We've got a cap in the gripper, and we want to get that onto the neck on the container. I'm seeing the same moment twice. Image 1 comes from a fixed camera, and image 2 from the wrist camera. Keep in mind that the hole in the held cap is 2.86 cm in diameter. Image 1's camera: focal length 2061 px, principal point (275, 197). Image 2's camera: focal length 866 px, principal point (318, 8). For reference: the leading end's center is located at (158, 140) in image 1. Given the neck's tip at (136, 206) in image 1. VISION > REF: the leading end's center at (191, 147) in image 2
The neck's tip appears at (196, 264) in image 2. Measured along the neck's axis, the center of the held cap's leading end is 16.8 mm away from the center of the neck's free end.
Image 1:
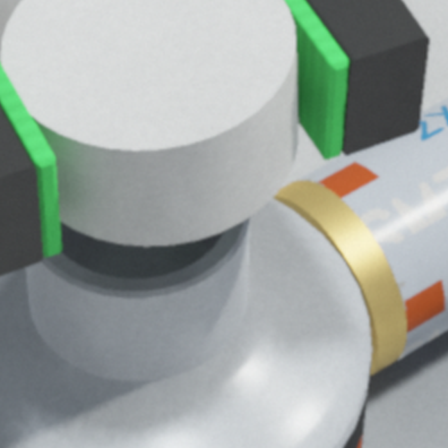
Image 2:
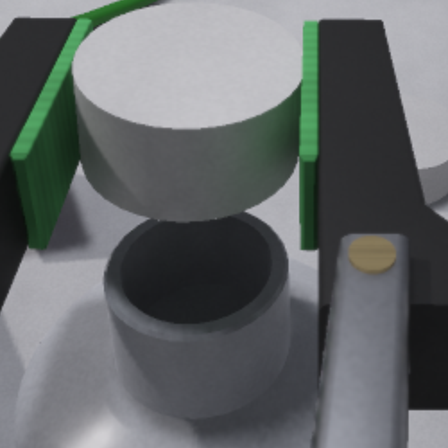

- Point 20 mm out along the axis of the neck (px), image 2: (188, 155)
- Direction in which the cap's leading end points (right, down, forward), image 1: [0.03, 0.66, 0.75]
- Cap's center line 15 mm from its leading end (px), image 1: (148, 43)
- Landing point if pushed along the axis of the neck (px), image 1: (160, 240)
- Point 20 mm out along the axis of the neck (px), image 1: (132, 87)
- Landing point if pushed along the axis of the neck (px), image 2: (198, 235)
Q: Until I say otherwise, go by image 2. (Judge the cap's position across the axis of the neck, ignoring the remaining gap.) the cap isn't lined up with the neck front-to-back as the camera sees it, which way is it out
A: back, away from the camera
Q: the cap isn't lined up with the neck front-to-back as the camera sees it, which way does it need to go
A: forward, toward the camera
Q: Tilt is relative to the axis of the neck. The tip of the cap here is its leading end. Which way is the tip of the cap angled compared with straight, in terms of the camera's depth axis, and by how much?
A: Away from the camera, 2°
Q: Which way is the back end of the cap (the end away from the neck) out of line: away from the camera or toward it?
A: Toward it
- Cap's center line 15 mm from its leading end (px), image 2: (190, 59)
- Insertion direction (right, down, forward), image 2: [-0.01, 0.88, 0.47]
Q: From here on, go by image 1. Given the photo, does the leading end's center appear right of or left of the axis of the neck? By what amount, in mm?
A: Right, 2.7 mm
